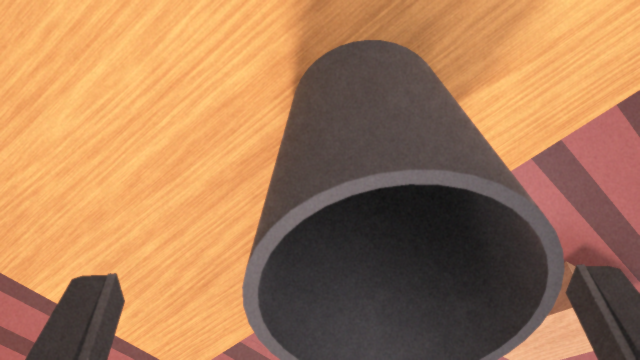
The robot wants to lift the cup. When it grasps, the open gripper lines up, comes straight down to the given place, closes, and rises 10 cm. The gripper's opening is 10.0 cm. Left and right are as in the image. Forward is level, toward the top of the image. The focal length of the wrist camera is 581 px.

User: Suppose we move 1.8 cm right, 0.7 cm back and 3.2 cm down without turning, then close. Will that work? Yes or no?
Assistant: Yes

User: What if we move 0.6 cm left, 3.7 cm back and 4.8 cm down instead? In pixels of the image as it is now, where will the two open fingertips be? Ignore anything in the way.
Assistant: [162, 253] and [468, 248]

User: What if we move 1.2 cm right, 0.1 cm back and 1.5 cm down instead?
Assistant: [186, 241] and [593, 234]

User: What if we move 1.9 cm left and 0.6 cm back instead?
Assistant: [40, 306] and [480, 298]

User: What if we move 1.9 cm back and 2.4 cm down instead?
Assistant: [156, 268] and [520, 262]
